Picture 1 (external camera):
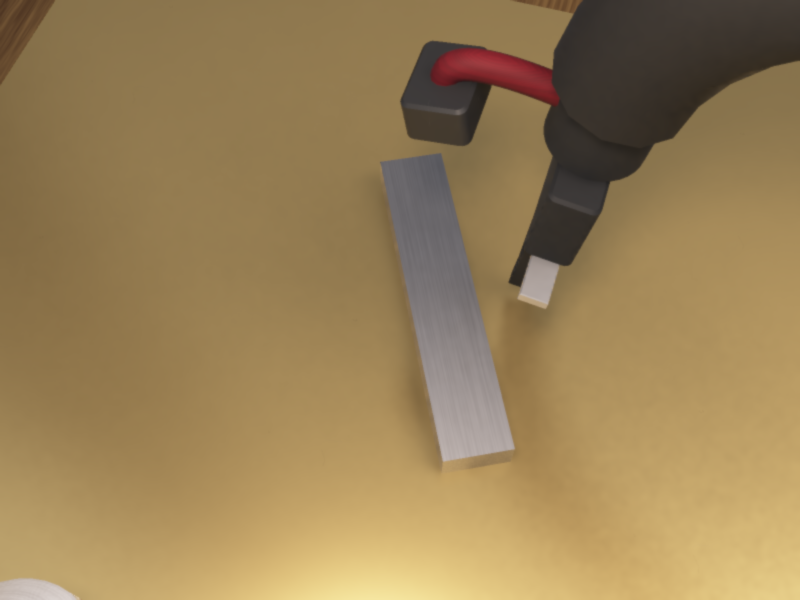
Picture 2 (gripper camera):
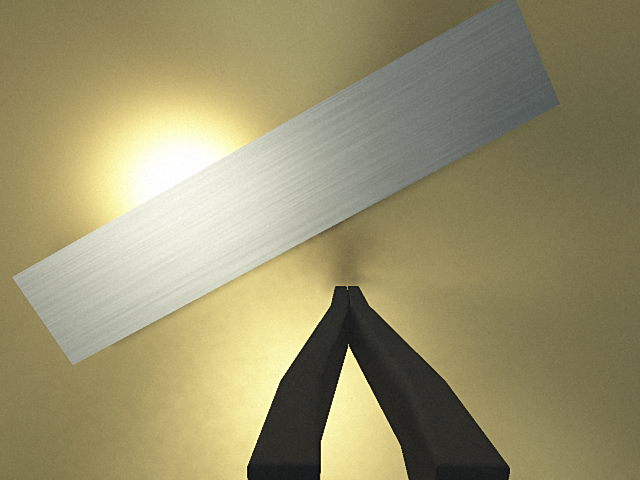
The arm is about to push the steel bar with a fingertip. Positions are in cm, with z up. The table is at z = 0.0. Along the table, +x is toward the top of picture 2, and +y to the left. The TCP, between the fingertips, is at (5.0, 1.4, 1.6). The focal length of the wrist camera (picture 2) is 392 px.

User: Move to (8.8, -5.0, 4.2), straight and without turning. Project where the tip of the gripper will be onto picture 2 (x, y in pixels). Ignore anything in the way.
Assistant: (570, 212)

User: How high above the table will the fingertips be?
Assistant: 4.2 cm

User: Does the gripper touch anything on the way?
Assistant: No
